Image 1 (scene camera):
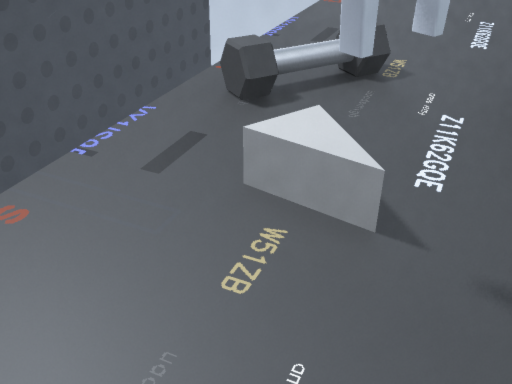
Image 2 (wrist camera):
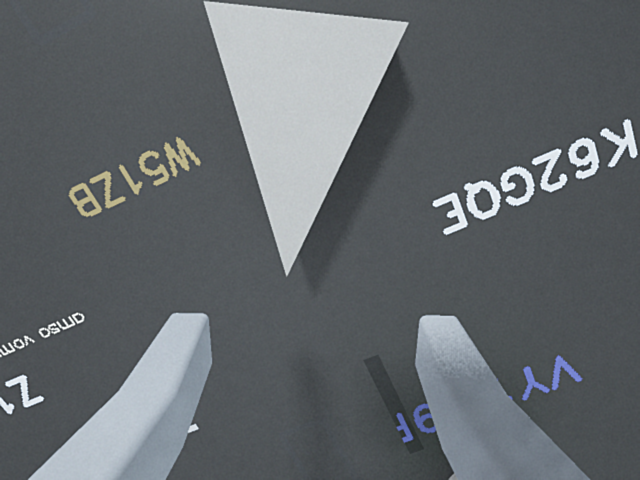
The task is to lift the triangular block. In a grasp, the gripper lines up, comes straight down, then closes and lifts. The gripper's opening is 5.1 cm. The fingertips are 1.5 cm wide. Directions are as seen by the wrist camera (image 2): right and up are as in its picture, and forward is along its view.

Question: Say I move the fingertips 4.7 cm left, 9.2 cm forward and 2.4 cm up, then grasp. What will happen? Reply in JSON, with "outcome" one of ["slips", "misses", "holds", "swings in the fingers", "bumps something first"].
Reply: {"outcome": "bumps something first"}

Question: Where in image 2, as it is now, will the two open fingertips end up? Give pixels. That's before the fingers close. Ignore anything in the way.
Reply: (150, 242) and (266, 243)

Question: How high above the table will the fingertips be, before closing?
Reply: 1.6 cm

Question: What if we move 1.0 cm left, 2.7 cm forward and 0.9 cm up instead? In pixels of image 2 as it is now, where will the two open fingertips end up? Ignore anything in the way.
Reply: (196, 291) and (364, 293)
